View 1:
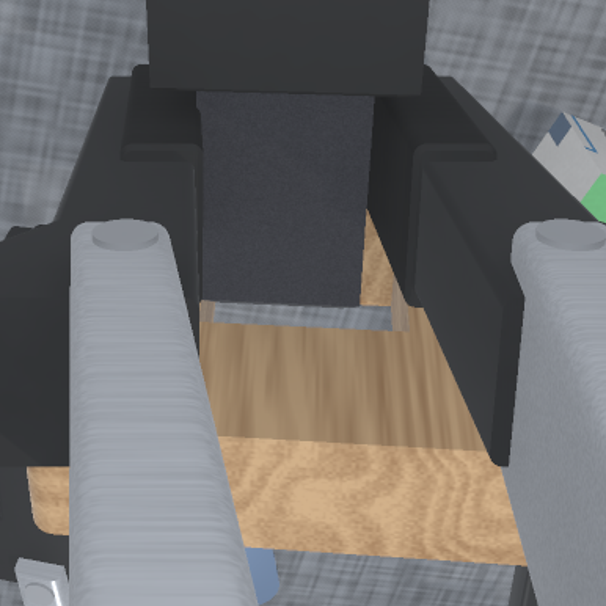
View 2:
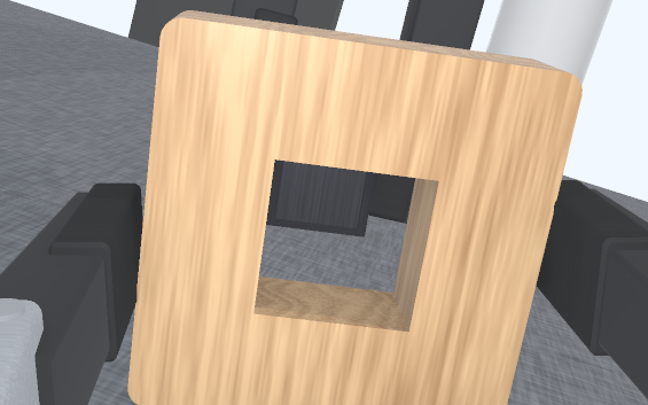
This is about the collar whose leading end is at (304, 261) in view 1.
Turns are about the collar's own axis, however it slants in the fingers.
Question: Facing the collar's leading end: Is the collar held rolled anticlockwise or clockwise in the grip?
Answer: anticlockwise
